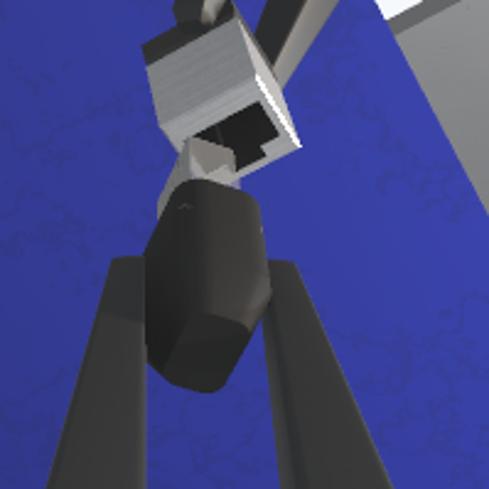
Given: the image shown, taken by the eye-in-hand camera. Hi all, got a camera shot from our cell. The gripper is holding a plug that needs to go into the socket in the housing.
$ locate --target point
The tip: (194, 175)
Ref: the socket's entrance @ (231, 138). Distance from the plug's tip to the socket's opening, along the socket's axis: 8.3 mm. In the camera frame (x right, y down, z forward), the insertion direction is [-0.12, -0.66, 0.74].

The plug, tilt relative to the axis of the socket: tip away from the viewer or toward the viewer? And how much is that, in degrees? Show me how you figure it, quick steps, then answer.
If it were straight, the plug would be seen about 39° from end-on
It's seen about 32° from end-on
Its back end leans 39 - 32 = 7° toward the viewer, so its tip points away from the viewer
Answer: 7° away

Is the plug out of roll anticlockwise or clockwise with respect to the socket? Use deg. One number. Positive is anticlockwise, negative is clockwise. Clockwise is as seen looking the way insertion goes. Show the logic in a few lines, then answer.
Across its tip, its midline runs from (165, 165) to (224, 184)
Matched to the socket, that would run from (179, 151) to (209, 198)
So it's rolled about 39° anticlockwise
Answer: 39

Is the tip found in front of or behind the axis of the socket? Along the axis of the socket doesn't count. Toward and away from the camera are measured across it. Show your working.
Tip at (194, 175), socket at (231, 138)
Gap along the axis ≈ 8.3 mm
Pushed straight in, it lands at (186, 140)
Its miss has a component of 10.2 px toward the viewer
Scale that way ≈ 5.56 px/mm
Offset = 10.2 / 5.56 = 1.8 mm
Answer: In front

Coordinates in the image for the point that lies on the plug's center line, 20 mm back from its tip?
(200, 260)

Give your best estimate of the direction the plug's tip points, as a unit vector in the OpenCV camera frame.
[0.00, -0.60, 0.80]

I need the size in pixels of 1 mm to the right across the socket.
7.0

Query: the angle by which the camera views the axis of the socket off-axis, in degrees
37
